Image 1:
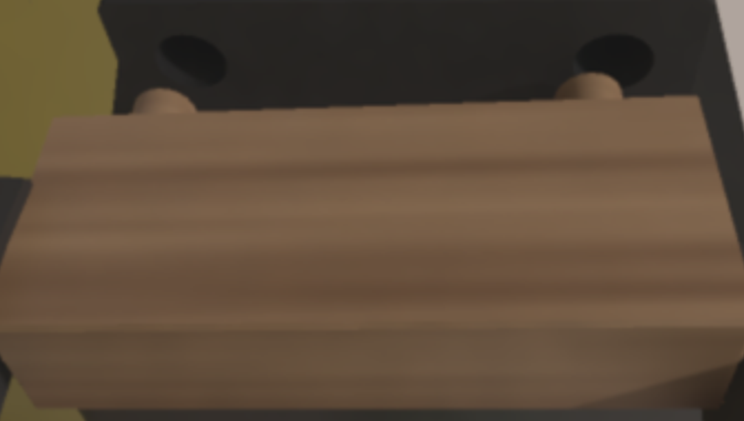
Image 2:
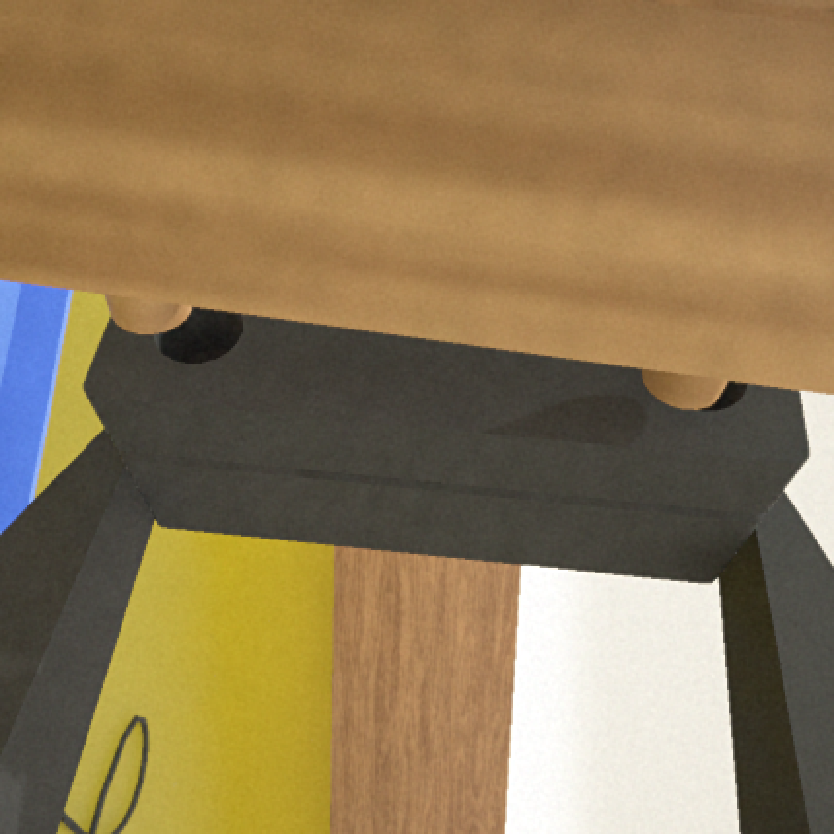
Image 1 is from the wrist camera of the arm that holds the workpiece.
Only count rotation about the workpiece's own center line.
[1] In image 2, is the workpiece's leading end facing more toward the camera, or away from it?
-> Away

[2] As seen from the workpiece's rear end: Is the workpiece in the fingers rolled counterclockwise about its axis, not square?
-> Yes

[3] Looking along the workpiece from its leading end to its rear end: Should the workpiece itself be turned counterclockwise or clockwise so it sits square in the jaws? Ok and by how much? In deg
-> Counterclockwise, 6°
